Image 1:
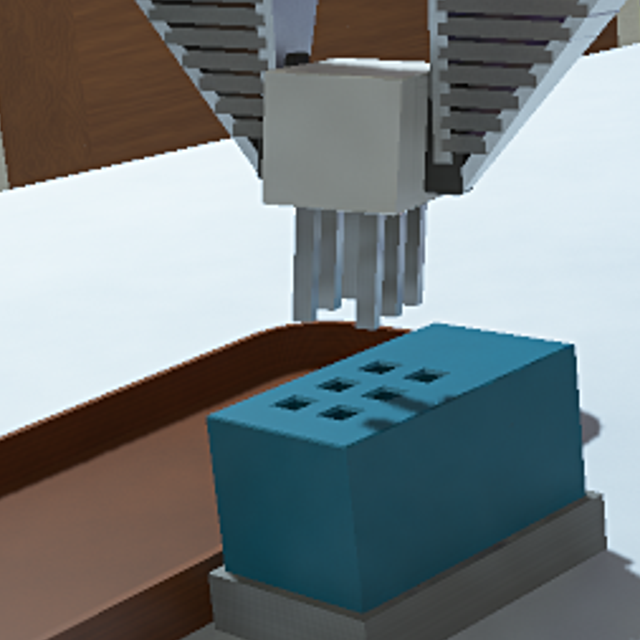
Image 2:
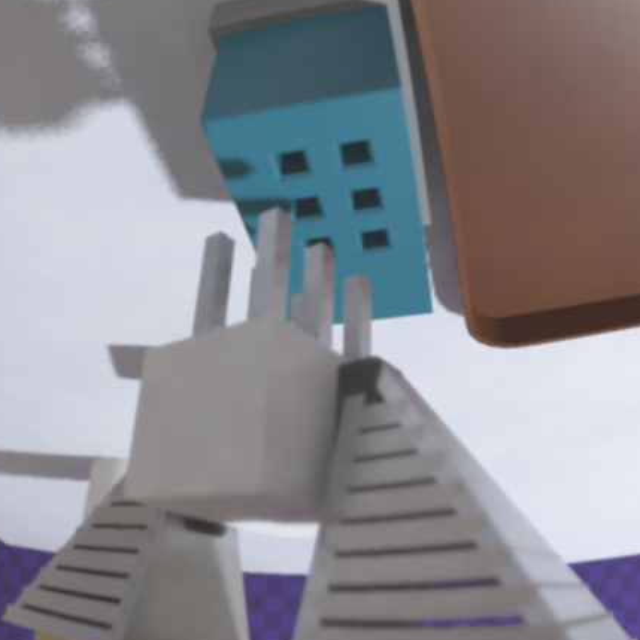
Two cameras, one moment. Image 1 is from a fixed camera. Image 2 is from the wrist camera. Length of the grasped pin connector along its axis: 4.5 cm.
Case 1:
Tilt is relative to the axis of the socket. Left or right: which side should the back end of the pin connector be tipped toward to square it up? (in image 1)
Left

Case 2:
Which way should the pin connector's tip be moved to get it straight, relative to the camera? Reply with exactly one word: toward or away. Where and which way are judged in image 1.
away

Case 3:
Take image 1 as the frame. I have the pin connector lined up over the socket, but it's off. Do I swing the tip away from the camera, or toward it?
Away from the camera.

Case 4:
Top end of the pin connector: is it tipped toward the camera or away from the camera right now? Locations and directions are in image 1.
away

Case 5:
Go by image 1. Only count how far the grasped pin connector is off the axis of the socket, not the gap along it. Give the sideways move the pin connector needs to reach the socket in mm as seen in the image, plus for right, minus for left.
-1 mm

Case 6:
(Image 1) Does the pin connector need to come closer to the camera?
No.

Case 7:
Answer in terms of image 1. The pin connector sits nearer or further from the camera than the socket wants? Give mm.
Nearer, 9 mm.
